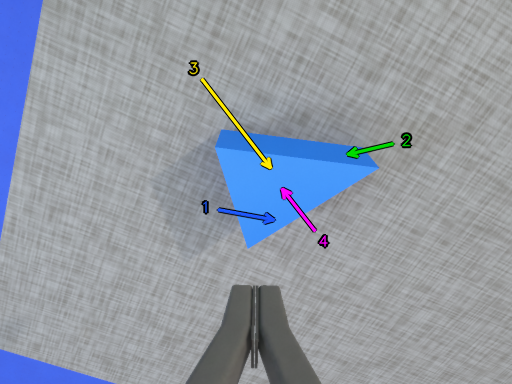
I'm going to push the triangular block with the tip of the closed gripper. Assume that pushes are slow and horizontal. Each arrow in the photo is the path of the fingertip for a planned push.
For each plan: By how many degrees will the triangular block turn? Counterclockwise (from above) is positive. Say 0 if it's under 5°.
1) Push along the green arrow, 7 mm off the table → 0
